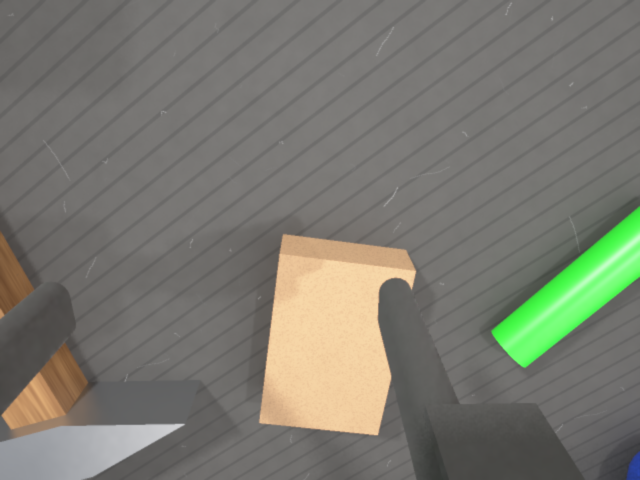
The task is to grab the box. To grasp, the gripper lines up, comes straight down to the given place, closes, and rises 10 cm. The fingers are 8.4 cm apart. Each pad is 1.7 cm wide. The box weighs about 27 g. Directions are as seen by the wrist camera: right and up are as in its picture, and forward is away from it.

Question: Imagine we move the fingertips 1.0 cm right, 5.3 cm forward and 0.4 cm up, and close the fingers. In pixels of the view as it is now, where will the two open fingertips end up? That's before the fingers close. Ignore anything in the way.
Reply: (169, 278) and (386, 275)

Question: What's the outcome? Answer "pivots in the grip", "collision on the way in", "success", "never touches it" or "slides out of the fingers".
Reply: never touches it

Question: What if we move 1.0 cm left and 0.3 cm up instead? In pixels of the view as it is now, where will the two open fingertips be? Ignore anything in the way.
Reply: (38, 297) and (341, 293)

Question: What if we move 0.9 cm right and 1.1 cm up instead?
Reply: (107, 269) and (409, 266)

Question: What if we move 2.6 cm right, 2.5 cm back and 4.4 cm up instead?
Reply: (134, 127) and (507, 124)

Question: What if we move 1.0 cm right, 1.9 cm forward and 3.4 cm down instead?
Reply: (138, 406) and (402, 402)
